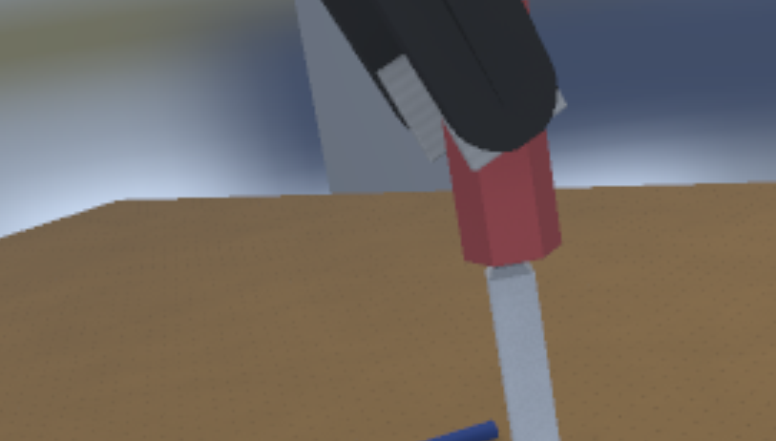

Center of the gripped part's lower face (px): (513, 253)
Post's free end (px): (508, 263)
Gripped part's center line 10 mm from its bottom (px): (506, 204)
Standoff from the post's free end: 3 mm
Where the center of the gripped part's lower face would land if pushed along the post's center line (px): (516, 269)

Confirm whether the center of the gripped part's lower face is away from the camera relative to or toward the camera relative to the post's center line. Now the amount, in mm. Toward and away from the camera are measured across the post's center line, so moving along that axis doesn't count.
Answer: Hard to tell from this view: probably between 12 mm toward and 1 mm toward. I'd look again from closer, or from another side.

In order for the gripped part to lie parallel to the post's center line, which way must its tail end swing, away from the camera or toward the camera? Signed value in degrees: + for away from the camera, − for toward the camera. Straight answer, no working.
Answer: 1

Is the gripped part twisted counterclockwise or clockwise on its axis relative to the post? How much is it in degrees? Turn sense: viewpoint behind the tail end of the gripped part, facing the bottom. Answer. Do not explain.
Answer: Counterclockwise, 1 degree
